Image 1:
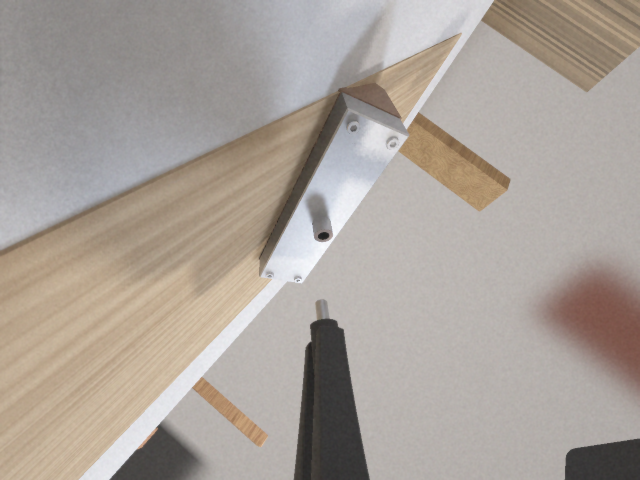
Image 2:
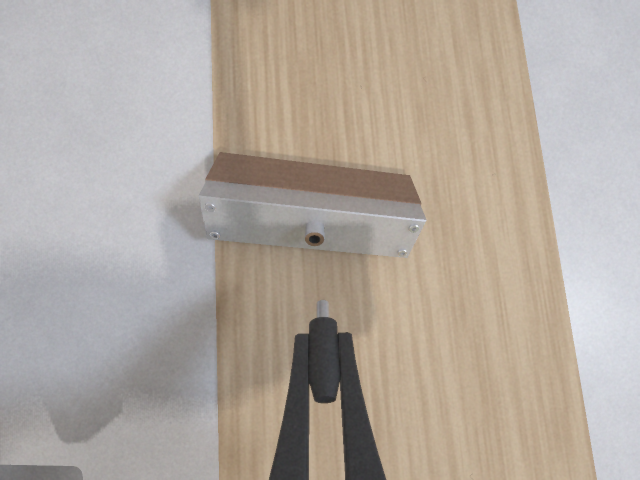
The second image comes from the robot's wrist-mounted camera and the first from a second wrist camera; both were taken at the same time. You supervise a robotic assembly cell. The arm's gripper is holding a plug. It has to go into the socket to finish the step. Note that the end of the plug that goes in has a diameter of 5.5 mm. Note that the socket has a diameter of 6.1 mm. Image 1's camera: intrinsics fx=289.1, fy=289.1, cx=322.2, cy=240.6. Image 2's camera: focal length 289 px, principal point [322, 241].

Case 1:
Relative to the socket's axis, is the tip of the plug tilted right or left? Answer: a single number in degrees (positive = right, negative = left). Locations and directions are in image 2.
-1.2
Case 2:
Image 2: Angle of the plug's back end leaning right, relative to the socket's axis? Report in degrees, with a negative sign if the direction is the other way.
+1.2
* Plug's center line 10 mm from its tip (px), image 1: [323, 322]
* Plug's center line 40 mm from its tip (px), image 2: [325, 399]
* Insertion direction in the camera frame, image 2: [0.00, -0.70, 0.72]
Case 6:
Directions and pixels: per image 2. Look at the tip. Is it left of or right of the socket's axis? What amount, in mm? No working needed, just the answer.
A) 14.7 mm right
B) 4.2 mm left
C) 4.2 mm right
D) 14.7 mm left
C
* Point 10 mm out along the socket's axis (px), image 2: [314, 253]
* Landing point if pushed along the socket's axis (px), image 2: [322, 245]
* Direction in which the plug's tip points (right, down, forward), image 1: [-0.11, -0.77, 0.63]
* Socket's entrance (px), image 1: [323, 235]
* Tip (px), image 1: [321, 301]
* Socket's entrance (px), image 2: [314, 239]
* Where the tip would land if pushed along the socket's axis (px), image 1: [313, 240]
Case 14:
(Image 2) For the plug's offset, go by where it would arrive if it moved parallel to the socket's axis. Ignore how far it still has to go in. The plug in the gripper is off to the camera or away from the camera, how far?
Away from the camera, 4.4 mm.
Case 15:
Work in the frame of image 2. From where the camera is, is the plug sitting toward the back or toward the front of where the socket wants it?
back
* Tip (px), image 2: [322, 302]
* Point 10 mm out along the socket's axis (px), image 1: [326, 250]
